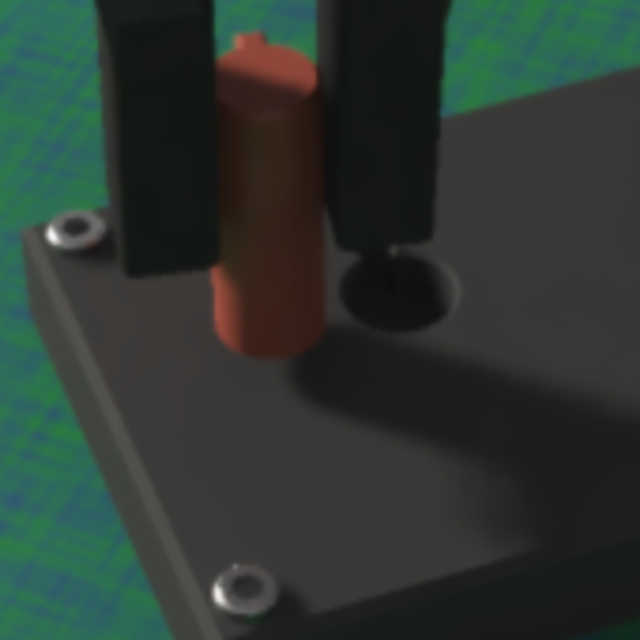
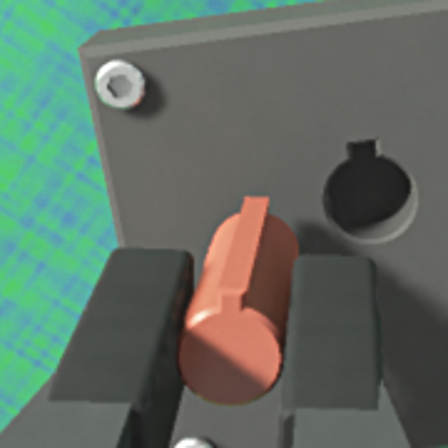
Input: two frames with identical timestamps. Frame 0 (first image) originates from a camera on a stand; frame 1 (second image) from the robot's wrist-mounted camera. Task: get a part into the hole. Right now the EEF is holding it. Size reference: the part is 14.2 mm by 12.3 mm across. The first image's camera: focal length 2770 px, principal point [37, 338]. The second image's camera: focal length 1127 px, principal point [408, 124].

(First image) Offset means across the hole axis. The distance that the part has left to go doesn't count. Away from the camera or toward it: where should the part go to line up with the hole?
Away from it
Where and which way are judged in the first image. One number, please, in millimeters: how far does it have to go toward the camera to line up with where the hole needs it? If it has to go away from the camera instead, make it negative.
-9.8 mm
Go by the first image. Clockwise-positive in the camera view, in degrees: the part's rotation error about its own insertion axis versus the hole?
11°
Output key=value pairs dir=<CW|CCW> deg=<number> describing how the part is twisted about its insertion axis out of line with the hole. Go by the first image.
dir=CW deg=11
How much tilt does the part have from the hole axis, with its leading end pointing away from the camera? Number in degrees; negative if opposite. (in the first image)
-1
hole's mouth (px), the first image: [399, 290]
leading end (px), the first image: [271, 324]
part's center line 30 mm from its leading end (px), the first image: [263, 115]
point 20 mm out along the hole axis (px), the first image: [402, 158]
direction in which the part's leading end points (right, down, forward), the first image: [0.08, 0.72, 0.69]
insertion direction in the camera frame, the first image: [0.08, 0.70, 0.71]
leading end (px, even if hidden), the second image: [255, 251]
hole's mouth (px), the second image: [370, 199]
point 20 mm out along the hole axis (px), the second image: [373, 249]
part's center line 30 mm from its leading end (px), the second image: [234, 339]
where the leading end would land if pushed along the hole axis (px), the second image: [258, 240]
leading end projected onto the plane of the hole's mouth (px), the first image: [271, 351]
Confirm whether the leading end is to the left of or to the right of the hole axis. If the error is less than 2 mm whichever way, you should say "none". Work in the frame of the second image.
left
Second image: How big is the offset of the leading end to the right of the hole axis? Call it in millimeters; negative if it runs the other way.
-15.6
